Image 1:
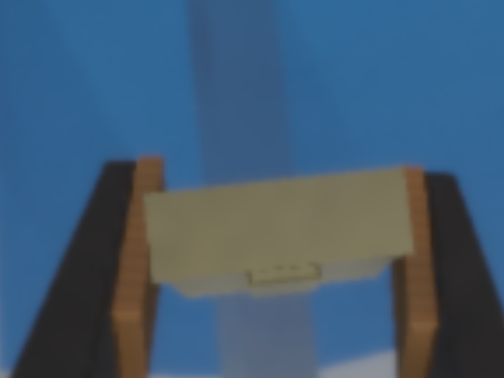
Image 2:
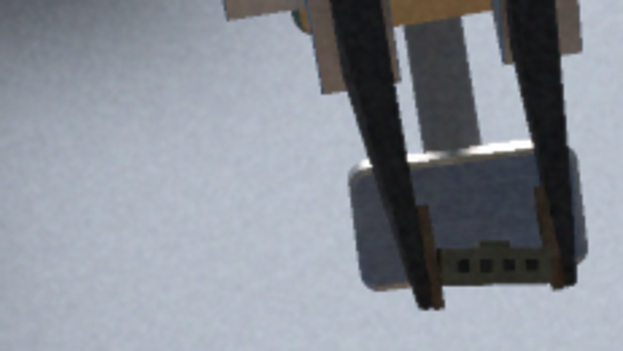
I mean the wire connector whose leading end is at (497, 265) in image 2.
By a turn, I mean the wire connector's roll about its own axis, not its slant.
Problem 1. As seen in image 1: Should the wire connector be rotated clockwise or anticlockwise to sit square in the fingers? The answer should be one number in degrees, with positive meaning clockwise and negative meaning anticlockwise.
8
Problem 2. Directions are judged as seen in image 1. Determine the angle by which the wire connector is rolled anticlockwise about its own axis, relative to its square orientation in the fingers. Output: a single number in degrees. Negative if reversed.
8
